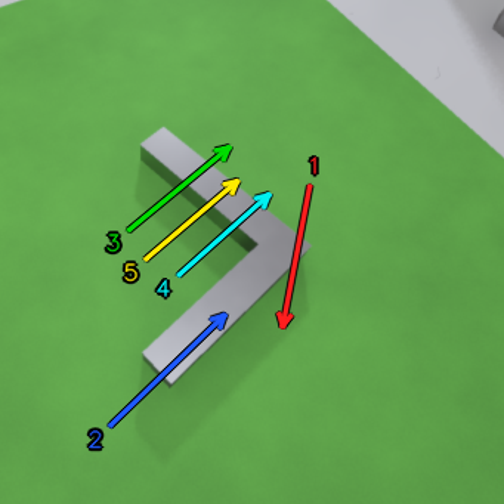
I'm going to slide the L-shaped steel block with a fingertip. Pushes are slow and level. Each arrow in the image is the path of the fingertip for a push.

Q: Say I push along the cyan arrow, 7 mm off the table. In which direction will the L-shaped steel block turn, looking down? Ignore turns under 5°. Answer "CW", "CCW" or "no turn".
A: no turn
